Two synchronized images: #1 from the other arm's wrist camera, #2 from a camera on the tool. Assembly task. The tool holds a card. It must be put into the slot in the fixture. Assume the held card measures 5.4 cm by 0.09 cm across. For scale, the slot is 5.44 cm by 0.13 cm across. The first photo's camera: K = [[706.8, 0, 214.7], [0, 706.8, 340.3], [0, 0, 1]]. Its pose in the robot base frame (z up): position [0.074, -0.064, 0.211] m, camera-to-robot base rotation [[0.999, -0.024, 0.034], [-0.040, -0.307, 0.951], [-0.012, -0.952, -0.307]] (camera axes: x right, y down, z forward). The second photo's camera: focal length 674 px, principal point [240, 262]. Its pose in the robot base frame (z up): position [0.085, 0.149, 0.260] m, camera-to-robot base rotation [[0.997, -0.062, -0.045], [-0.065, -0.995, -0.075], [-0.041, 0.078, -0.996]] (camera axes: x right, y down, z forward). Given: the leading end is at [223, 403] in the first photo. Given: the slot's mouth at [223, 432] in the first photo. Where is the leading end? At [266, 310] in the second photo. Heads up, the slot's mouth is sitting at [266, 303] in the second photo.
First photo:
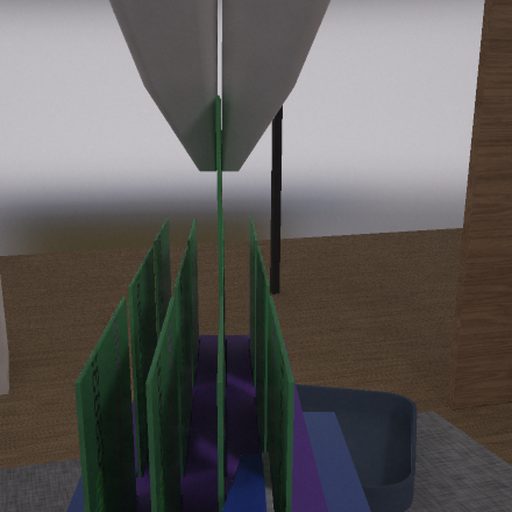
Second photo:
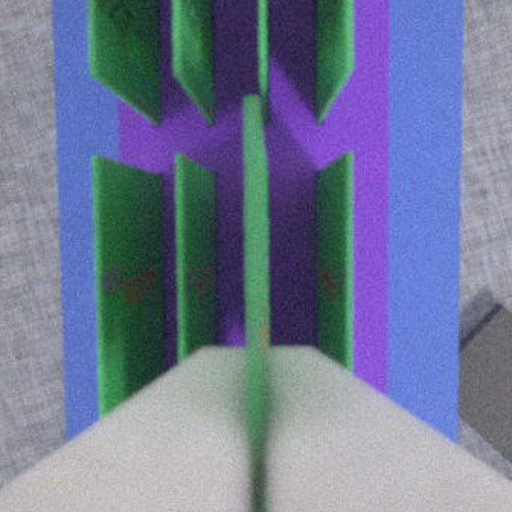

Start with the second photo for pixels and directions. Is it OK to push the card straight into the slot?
Yes. It's lined up and straight, so slide it straight in.
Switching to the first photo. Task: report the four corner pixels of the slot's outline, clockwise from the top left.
[222, 398], [225, 398], [226, 474], [221, 474]
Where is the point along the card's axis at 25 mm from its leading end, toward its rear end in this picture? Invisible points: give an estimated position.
[222, 322]
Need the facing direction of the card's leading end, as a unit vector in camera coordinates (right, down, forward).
[0.02, 0.95, 0.31]
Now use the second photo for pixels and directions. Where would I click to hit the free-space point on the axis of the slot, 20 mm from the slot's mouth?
[266, 319]
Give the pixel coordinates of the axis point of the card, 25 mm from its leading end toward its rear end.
[264, 333]
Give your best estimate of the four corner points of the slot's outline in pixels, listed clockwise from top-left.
[262, 177], [268, 177], [270, 426], [264, 426]
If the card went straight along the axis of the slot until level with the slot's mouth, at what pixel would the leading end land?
[266, 303]
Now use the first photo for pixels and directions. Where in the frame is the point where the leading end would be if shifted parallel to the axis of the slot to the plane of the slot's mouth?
[223, 431]
